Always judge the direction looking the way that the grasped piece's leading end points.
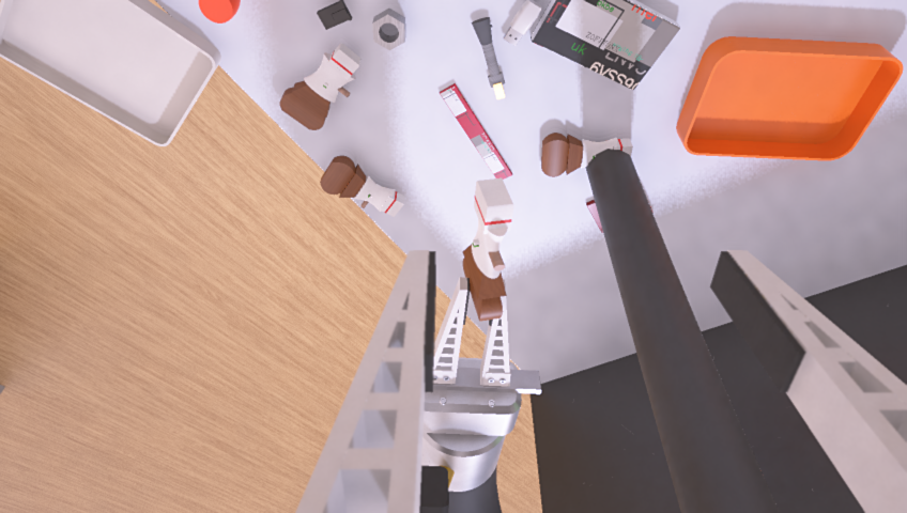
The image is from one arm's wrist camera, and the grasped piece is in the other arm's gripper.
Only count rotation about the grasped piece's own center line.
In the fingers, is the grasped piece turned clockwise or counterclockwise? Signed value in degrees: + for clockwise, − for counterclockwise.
13
